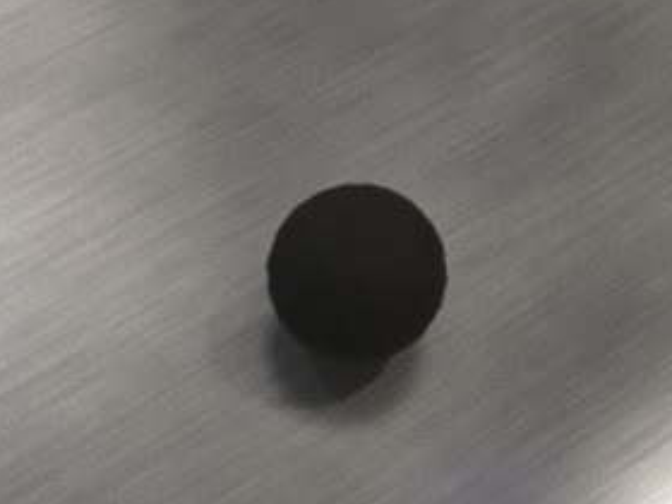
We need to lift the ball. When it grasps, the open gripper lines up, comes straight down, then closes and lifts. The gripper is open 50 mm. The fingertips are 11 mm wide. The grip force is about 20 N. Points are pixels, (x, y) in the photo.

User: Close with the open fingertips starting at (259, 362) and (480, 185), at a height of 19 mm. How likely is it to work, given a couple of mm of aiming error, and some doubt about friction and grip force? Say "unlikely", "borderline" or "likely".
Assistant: borderline
